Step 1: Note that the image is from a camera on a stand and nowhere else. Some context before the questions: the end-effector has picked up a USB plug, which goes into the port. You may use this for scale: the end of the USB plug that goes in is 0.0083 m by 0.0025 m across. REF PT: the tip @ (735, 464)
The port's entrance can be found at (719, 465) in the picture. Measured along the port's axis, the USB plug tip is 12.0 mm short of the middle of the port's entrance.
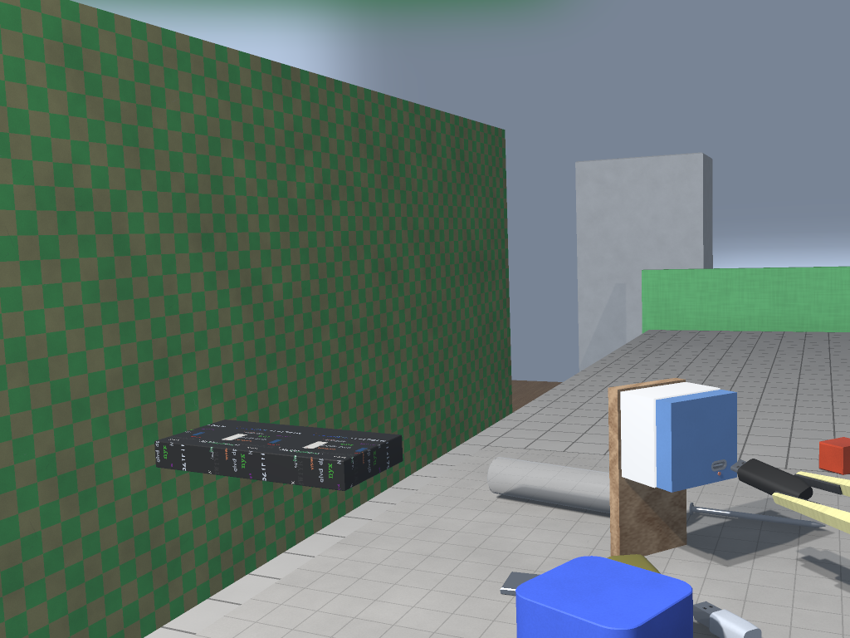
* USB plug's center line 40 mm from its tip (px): (802, 493)
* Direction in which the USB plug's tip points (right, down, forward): [-0.44, -0.19, 0.88]
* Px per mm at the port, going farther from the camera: 1.4
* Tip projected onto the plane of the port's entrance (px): (717, 459)
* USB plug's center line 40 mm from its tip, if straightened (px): (804, 483)
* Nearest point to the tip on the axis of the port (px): (737, 470)
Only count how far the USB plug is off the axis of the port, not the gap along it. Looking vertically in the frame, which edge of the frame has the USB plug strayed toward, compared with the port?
The top edge
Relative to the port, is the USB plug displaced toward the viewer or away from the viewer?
Toward the viewer
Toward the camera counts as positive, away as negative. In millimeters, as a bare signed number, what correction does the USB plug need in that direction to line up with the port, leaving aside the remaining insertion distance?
-2
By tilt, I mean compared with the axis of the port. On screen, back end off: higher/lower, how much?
Lower, 7.1°
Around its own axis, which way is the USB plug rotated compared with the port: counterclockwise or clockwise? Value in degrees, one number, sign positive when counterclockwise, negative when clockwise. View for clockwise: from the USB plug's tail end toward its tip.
23.5
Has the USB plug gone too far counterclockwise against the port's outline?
Yes
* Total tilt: 7.1 degrees
